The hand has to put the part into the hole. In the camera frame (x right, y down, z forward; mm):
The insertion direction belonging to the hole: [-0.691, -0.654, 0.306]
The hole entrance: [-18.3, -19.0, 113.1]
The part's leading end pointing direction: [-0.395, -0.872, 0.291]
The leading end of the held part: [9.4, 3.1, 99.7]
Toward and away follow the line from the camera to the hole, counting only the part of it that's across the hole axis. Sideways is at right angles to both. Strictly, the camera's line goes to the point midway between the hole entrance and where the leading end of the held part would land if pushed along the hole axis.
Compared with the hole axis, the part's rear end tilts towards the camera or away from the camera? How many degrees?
1° towards
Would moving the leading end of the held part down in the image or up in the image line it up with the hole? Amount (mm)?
3 mm down
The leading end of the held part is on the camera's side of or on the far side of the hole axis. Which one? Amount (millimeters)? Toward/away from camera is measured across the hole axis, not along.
2 mm to the camera's side
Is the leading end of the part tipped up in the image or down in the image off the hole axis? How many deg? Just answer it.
21° up
